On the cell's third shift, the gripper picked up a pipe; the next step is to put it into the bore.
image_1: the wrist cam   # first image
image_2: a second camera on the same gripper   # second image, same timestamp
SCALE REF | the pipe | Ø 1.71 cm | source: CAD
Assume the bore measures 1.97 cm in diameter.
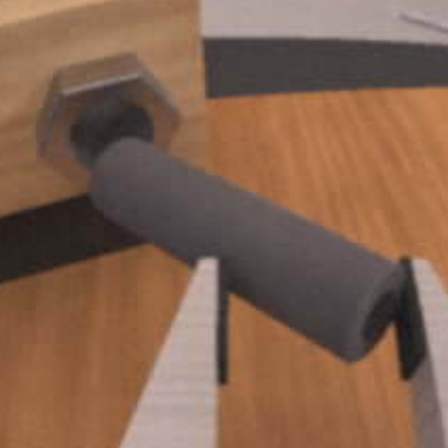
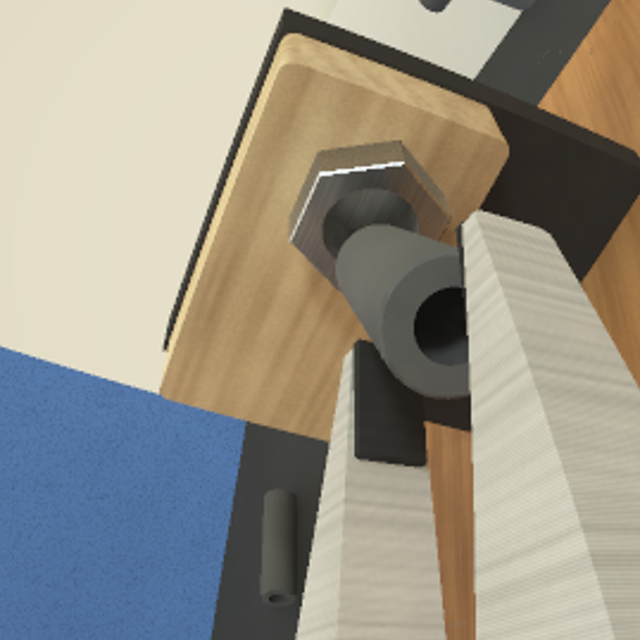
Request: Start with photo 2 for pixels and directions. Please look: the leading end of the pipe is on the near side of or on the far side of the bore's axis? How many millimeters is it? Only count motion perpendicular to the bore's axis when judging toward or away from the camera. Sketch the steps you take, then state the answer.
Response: Photo 2: tip at [380, 269], bore at [370, 231]
Photo 1: tip at [122, 177], bore at [111, 137]
Let g be the gap along the axis, d the offset away from photo 2's camera, and s the offset to the right in photo 2
s ≈ 0.9 mm
In photo 2 it looks 7.4 mm out along the axis: 0.54 g + 0.84 d = 7.4
In photo 1 it looks -0.4 mm across the axis (right is positive): -0.91 d + 0.42 s = -0.4
Solving: g = 12.4 mm, d = 0.9 mm
Final answer: 0.9 mm to the far side
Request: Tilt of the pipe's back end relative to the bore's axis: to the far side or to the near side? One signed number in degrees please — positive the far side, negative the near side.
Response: -29
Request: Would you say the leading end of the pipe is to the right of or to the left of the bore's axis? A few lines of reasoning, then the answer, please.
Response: Tip at [380, 269], bore at [370, 231]
Gap along the axis ≈ 12.5 mm
Pushed straight in, it lands at [375, 233]
Its miss has a component of 4.3 px right
Scale that way ≈ 4.93 px/mm
Offset = 4.3 / 4.93 = 0.9 mm
Final answer: right
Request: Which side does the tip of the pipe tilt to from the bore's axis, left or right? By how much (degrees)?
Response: 7° left
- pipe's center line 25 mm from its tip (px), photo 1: [207, 223]
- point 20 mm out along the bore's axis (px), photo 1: [131, 196]
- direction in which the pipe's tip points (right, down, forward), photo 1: [-0.73, -0.40, 0.56]
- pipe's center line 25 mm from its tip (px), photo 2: [401, 285]
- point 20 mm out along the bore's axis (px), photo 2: [378, 290]
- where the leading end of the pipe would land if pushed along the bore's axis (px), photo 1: [111, 142]
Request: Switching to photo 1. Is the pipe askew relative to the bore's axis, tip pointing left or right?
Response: left
